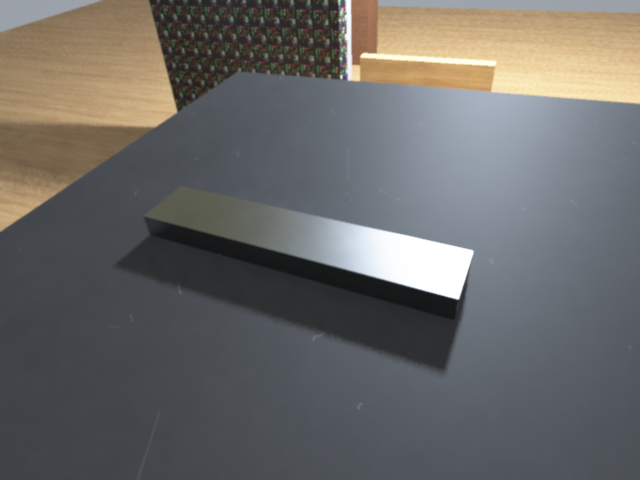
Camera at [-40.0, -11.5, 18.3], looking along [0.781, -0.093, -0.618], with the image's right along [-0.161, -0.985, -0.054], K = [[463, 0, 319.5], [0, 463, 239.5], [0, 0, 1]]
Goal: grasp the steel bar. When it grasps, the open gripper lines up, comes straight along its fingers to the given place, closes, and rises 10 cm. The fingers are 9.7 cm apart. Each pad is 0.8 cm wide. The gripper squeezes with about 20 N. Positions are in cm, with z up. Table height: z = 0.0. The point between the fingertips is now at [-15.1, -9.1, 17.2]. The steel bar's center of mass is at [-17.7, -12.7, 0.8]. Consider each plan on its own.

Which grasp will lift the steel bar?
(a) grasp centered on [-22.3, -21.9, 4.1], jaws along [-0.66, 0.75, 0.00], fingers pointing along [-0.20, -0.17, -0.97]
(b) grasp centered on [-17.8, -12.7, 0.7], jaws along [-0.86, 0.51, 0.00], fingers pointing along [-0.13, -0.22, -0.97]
(b)

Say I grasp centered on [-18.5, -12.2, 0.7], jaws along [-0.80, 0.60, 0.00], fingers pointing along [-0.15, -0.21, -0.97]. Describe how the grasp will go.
It's held firmly, and lifts cleanly.

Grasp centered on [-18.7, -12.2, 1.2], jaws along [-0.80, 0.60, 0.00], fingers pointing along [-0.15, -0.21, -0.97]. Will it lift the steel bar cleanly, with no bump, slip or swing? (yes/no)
yes

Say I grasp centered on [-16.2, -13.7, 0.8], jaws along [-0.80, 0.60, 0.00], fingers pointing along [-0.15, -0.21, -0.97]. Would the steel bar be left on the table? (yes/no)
no

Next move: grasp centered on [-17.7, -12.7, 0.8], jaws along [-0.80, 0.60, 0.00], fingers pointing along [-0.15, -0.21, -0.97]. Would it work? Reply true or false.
true

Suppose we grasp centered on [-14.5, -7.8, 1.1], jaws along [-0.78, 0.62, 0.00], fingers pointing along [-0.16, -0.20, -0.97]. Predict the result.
It swings in the fingers, since they grip too far from its center of mass.

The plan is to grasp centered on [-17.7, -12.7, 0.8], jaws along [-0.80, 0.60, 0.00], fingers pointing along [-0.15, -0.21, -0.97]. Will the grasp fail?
No.
